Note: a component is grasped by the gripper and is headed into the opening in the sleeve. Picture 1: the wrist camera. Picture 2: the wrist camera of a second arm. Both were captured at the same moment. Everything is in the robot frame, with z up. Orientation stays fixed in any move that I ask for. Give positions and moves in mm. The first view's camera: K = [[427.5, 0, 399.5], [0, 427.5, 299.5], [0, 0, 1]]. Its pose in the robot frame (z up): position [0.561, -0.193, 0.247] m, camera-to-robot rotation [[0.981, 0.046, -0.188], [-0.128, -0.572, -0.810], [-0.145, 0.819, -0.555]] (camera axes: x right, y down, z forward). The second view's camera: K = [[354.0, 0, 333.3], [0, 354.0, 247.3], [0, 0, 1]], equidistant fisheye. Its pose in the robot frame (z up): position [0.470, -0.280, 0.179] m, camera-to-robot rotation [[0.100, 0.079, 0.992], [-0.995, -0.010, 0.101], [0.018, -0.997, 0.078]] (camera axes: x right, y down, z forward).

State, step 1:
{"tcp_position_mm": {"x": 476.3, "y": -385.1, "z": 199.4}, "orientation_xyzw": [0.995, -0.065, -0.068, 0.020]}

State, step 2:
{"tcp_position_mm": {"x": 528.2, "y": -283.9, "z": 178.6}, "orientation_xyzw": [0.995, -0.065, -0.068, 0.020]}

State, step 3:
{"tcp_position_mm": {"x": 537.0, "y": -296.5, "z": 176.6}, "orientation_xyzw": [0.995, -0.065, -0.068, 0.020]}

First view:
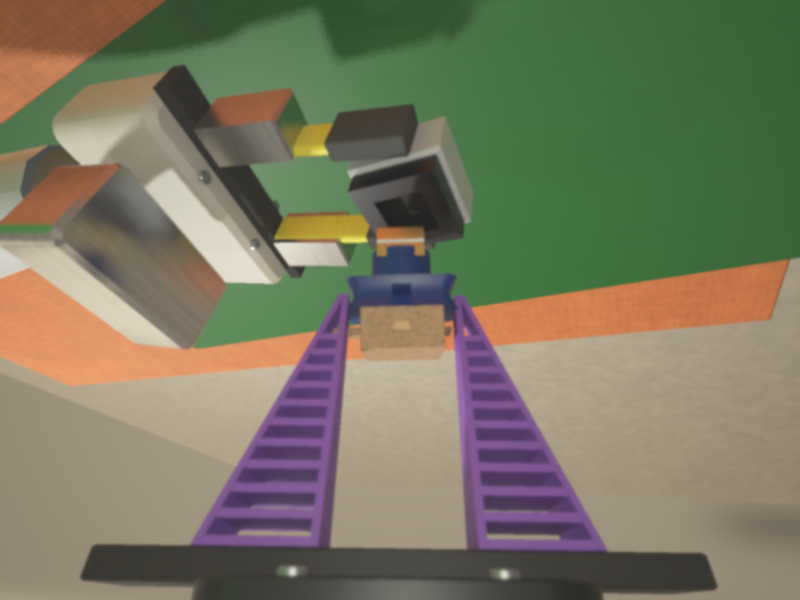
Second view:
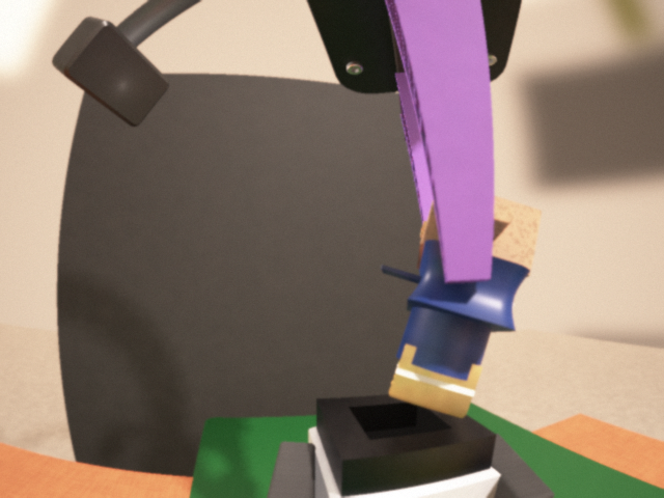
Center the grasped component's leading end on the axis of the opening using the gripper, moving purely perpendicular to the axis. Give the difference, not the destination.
{"x": 2.0, "y": 4.7, "z": 0.0}

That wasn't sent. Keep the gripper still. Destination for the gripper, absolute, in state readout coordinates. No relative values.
{"x": 537.0, "y": -296.5, "z": 176.6}
